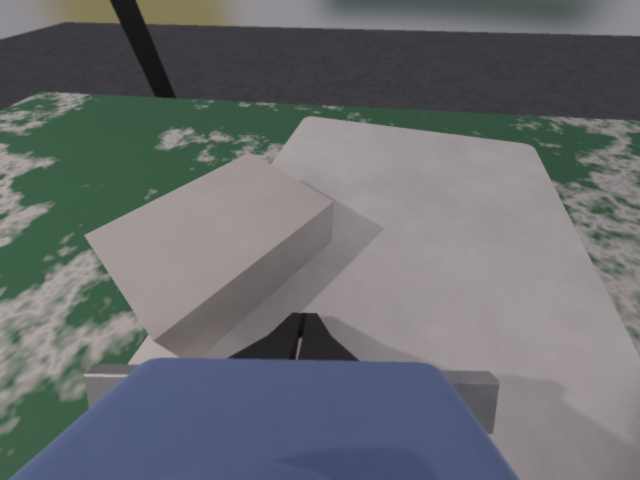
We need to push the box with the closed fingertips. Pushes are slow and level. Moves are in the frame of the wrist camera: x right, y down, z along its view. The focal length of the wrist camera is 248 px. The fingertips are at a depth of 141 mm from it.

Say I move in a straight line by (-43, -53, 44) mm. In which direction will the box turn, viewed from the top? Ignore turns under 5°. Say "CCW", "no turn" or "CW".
CCW

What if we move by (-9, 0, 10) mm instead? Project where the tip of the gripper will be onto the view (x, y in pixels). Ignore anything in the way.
(290, 311)

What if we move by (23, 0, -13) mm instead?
(346, 323)
